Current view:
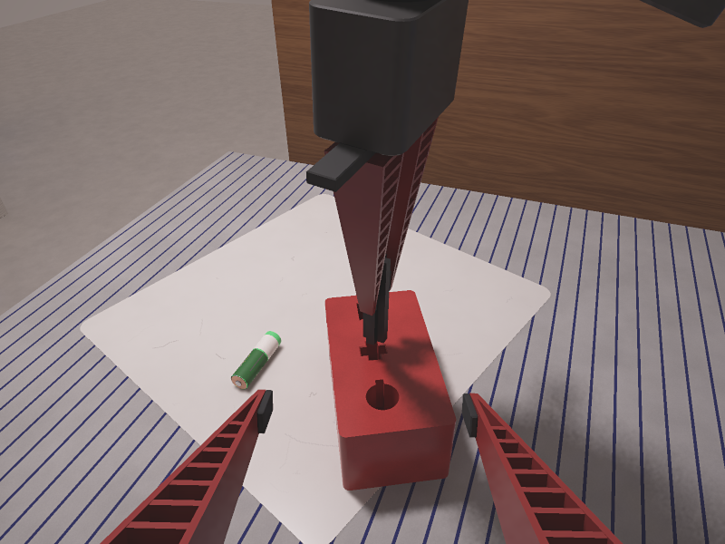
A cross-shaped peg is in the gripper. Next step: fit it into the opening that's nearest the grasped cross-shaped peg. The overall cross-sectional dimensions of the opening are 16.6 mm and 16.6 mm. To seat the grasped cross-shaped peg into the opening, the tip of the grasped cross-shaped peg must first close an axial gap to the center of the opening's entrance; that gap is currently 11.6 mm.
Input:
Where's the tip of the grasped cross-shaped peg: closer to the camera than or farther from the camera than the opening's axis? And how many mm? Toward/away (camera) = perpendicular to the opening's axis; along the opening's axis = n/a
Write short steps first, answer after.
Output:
Leading end at [375, 337], opening at [373, 349]
Gap along the axis ≈ 11.6 mm
Pushed straight in, it lands at [375, 350]
Its miss has a component of 0.6 px closer to the camera
Scale that way ≈ 1.12 px/mm
Offset = 0.6 / 1.12 = 0.5 mm
So: Closer, 0.5 mm
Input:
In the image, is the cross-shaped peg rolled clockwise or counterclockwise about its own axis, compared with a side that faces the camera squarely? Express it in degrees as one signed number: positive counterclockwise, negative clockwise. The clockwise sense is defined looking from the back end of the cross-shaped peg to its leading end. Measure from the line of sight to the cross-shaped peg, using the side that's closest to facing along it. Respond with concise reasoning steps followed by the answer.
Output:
Across its leading end, its midline runs from [364, 334] to [385, 340]
Square to the camera, that would run from [363, 337] to [386, 337]
So it's rolled about 25° clockwise
So: -25
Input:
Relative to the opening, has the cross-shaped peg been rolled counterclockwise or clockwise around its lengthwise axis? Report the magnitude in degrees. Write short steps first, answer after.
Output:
Across its leading end, its midline runs from [364, 334] to [385, 340]
Matched to the opening, that would run from [363, 338] to [386, 336]
So it's rolled about 34° clockwise
So: Clockwise, 34°
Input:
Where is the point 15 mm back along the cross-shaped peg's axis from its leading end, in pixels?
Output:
[375, 318]
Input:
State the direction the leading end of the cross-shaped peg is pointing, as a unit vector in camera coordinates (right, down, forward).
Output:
[-0.01, 0.86, 0.51]
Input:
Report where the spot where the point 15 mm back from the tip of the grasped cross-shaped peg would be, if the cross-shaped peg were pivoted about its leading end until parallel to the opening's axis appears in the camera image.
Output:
[374, 320]
